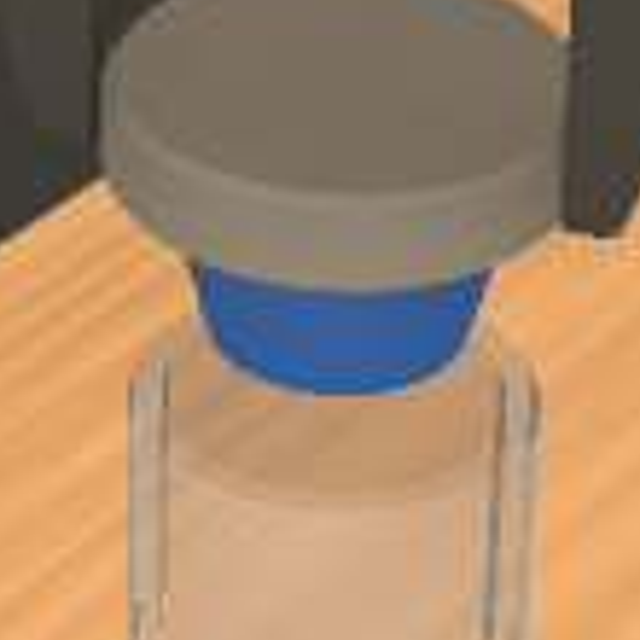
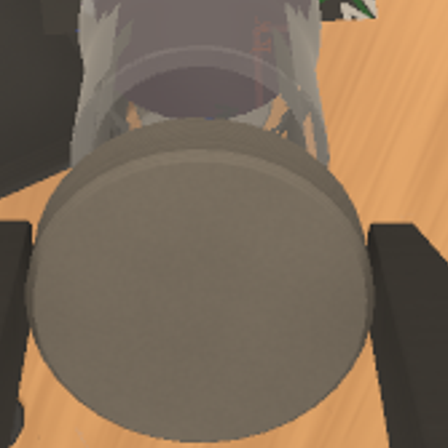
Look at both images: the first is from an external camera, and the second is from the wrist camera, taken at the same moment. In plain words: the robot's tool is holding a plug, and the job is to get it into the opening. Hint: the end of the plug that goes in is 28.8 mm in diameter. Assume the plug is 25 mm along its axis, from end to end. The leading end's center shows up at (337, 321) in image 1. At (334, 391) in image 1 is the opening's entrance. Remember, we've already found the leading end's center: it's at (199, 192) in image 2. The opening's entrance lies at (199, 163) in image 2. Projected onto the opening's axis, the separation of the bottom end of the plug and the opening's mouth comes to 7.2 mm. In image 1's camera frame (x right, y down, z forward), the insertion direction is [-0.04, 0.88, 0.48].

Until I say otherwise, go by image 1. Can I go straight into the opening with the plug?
Yes. It's lined up and straight, so push it straight in.
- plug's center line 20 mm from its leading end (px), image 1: (344, 120)
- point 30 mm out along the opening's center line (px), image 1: (344, 92)
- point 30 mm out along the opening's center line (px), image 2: (199, 298)
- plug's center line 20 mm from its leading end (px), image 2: (199, 283)
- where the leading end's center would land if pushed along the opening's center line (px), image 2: (199, 163)
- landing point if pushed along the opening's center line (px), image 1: (334, 391)
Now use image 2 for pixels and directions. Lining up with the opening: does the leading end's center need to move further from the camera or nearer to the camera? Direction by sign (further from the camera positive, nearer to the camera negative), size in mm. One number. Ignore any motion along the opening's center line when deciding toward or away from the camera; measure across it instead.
0
